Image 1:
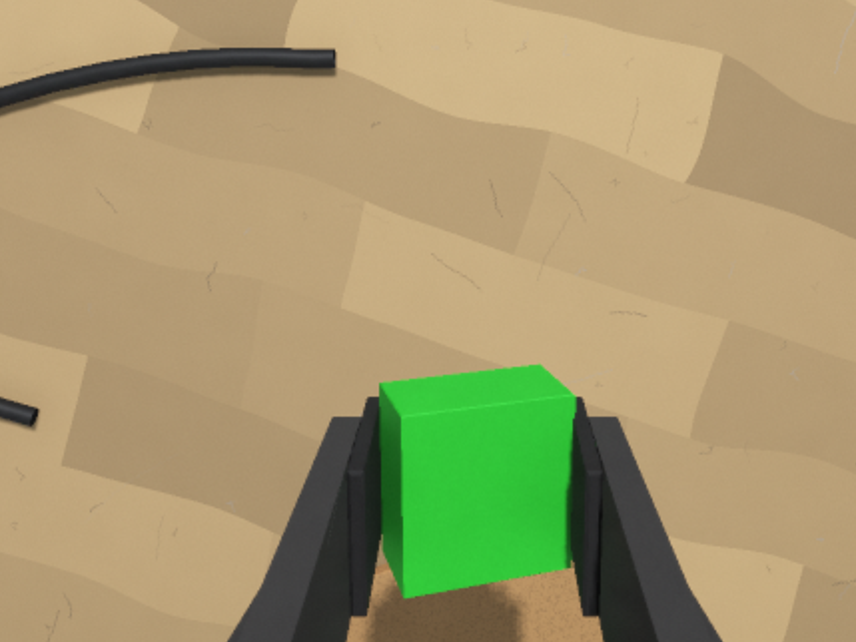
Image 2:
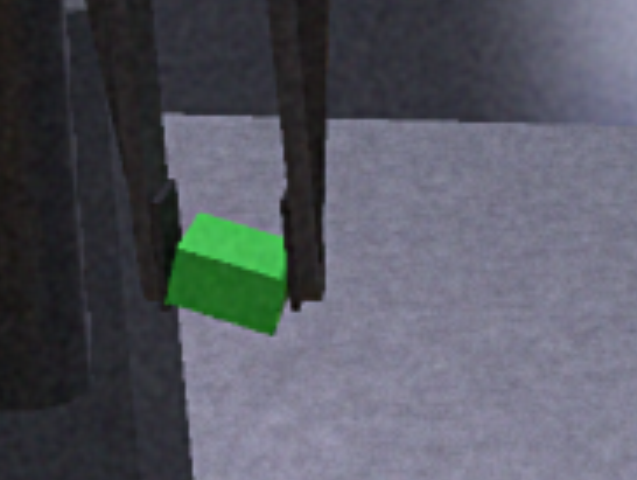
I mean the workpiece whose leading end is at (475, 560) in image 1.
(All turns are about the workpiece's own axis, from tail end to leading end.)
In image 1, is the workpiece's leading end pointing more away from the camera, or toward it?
Away
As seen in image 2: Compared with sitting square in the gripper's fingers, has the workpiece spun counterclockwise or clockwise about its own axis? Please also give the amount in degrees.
18° clockwise
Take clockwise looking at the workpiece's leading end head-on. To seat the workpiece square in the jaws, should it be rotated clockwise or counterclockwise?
Counterclockwise
